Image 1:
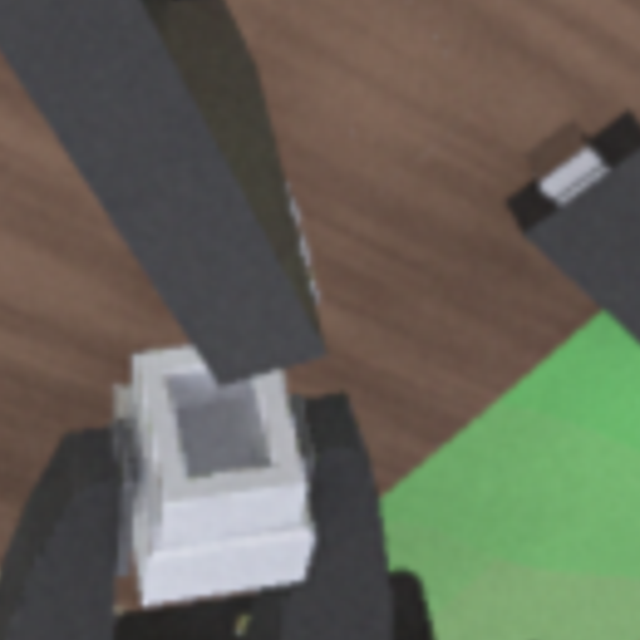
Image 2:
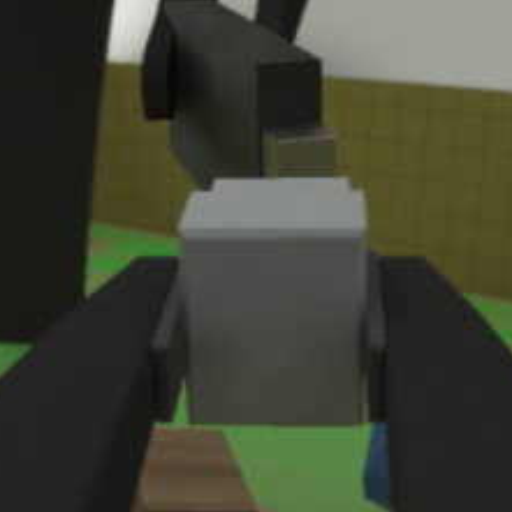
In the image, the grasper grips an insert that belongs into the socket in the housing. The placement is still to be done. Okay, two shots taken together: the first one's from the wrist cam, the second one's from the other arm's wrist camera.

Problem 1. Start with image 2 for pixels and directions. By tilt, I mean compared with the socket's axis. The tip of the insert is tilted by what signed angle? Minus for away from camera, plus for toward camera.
+2°
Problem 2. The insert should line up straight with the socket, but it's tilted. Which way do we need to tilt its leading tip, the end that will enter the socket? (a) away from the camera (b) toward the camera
a
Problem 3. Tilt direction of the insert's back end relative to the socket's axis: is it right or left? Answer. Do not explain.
Left
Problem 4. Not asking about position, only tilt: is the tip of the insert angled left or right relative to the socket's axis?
Right
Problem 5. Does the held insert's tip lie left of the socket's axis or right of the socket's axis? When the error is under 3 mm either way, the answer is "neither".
neither
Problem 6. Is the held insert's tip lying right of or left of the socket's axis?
Right
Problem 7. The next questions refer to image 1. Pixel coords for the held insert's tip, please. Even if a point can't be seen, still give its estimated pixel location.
(263, 265)
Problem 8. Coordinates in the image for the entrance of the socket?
(219, 417)
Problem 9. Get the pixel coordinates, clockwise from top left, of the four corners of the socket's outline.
(168, 373), (250, 361), (271, 462), (188, 475)
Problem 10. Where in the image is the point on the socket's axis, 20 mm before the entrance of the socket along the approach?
(231, 325)
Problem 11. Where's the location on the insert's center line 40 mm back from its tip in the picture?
(138, 35)
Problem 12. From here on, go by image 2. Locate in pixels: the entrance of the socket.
(283, 252)
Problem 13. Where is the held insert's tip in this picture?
(308, 178)
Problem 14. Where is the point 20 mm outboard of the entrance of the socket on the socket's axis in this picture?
(289, 202)
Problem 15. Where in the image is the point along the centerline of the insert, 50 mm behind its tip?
(225, 105)
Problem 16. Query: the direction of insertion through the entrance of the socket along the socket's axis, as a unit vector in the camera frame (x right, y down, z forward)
[-0.02, 0.33, -0.94]
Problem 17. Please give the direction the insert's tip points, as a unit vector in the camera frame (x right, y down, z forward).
[0.30, 0.32, -0.90]
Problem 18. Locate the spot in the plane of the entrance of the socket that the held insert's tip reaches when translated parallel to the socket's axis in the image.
(302, 252)
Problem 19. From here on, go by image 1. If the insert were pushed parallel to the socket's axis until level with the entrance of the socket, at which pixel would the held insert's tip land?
(240, 415)
